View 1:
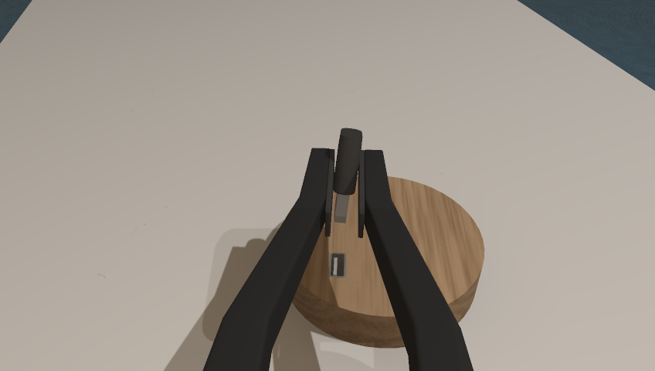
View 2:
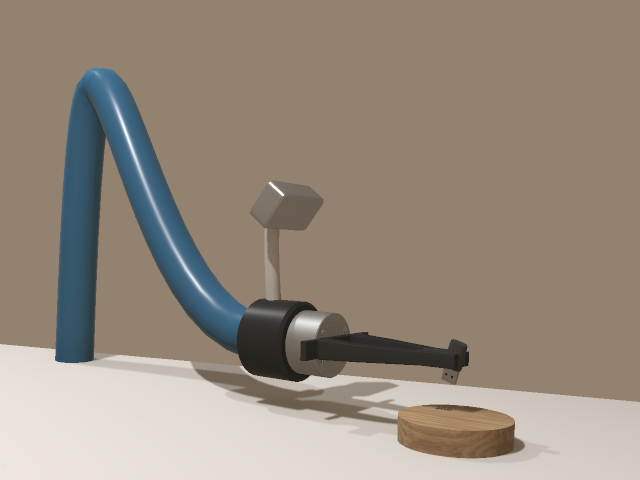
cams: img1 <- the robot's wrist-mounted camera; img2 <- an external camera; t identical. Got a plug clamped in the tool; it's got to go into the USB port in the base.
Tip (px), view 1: [339, 216]
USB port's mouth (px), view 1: [337, 264]
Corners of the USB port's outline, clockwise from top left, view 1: [331, 253], [344, 254], [343, 276], [330, 276]
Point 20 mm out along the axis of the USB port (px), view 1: [338, 228]
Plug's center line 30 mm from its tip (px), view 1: [350, 143]
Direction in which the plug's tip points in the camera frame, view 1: [-0.12, 0.93, 0.35]
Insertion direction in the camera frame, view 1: [-0.01, 0.79, 0.61]
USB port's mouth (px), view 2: [443, 409]
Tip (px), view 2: [448, 381]
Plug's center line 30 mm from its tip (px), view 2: [457, 347]
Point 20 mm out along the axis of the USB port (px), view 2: [444, 384]
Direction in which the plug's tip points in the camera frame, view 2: [-0.21, 0.95, 0.23]
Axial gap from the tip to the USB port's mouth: 22.9 mm
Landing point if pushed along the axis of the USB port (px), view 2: [448, 409]
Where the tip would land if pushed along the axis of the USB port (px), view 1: [338, 258]

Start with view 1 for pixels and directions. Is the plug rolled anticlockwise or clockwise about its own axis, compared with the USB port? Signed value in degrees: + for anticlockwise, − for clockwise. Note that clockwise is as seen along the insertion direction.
0

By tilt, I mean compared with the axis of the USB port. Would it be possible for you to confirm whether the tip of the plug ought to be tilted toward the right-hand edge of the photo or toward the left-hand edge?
It ought to be tilted toward the right-hand edge.

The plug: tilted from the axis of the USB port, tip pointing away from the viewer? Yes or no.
No

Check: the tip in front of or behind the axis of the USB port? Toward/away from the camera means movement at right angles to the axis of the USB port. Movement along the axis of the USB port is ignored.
Behind

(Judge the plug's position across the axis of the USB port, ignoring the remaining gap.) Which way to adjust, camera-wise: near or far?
Near.

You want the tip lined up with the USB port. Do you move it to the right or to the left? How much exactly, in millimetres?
Left, 0.4 mm

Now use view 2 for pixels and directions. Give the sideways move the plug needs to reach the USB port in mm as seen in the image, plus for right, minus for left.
-3.4 mm

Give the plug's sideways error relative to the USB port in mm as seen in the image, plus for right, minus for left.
+3.4 mm

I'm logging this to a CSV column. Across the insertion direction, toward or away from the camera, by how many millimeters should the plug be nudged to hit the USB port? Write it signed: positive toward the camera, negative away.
-1.9

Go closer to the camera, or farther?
Farther.
